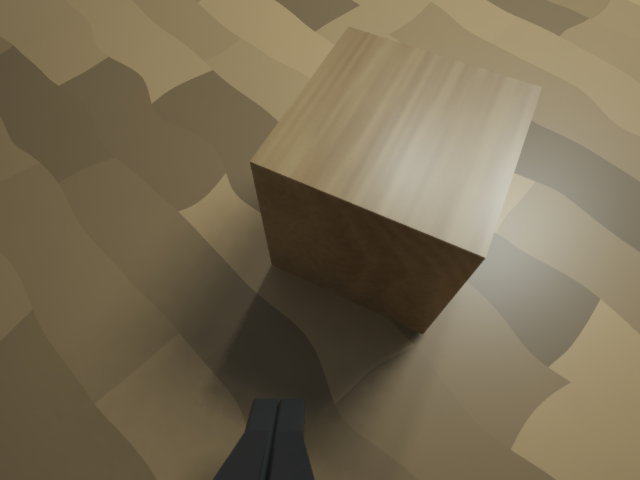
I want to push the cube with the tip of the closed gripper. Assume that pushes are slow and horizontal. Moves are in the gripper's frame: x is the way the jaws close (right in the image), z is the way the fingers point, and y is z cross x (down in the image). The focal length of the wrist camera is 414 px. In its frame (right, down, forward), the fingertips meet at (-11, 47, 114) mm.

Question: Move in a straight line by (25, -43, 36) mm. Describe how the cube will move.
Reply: It slides along with almost no turn.
